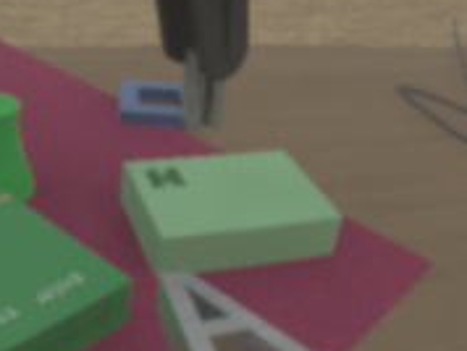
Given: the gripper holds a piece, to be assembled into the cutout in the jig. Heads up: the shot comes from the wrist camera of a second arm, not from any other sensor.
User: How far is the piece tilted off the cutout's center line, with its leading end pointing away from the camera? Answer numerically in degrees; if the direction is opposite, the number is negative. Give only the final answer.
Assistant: 0
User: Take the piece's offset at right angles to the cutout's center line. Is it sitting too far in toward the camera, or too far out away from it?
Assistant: Too far out away from it
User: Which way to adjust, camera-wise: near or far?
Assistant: Near.
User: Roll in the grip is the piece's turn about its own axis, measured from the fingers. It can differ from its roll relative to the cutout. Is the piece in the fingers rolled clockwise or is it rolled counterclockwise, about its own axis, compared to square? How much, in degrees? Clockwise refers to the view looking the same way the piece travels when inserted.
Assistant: Can't tell exactly from this view: somewhere between 50° clockwise and 11° clockwise. I'd look again from closer, or from another side.
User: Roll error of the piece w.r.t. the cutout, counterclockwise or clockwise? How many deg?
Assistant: Unclear from this view: probably between 21° clockwise and 17° counterclockwise. I'd look again from closer, or from another side.
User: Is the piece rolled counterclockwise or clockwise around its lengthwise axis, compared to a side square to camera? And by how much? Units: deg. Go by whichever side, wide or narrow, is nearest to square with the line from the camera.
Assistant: Can't tell exactly from this view: somewhere between 14° counterclockwise and 52° counterclockwise. I'd look again from closer, or from another side.
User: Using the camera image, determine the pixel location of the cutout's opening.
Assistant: (165, 177)
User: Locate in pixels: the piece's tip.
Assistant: (199, 121)
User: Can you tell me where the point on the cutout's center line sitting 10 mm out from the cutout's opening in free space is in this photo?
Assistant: (168, 154)
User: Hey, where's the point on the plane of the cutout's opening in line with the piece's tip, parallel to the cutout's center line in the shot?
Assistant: (192, 168)
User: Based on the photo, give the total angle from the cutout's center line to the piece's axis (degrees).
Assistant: 0
